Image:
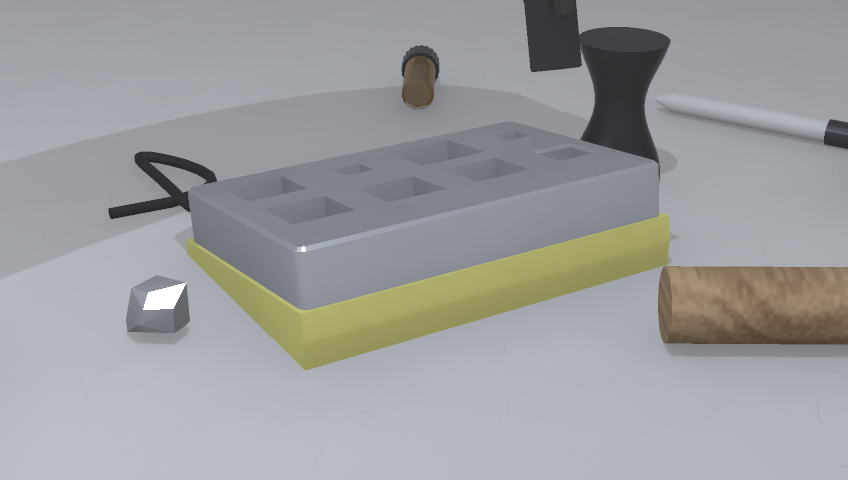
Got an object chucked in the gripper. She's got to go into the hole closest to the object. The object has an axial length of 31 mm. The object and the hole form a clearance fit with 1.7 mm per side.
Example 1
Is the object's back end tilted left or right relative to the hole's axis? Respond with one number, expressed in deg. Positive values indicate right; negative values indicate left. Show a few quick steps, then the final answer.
Tip at x=556, y=69
20 mm back along its center line: x=551, y=18
If it were straight, that would be at x=554, y=18
The difference has a component of 2.9 px left
At about 2.58 px/mm, that's 2.9 / 2.58 = 1.1 mm
Its back end leans asin(1.1 / 20) = 3° that way, so its tip points right
Final answer: -3
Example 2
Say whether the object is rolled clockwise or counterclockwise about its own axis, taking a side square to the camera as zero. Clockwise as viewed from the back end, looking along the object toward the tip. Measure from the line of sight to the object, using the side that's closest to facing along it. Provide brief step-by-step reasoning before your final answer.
Across its tip, its midline runs from x=542, y=70 to x=569, y=68
Square to the camera, that would run from x=539, y=71 to x=573, y=67
So it's rolled about 36° counterclockwise
Final answer: Counterclockwise
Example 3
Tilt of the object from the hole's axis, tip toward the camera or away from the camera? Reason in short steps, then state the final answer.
If it were straight, the object would be seen about 79° from end-on
It's seen about 91° from end-on
Its back end leans 91 - 79 = 12° away from the camera, so its tip points toward the camera
Final answer: Toward
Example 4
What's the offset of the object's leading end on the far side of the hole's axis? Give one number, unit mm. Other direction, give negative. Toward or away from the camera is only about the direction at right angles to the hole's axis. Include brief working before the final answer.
Tip at x=556, y=69, hole at x=565, y=151
Gap along the axis ≈ 35.0 mm
Pushed straight in, it lands at x=559, y=155
Its miss has a component of 4.2 px toward the camera
Scale that way ≈ 0.62 px/mm
Offset = 4.2 / 0.62 = 6.8 mm
Final answer: -6.8
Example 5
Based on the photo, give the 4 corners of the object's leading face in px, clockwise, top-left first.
x=532, y=72, x=552, y=69, x=579, y=67, x=559, y=69
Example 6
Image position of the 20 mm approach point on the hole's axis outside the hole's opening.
x=564, y=103
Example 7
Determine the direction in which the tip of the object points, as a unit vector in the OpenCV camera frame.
[0.10, 0.99, 0.11]
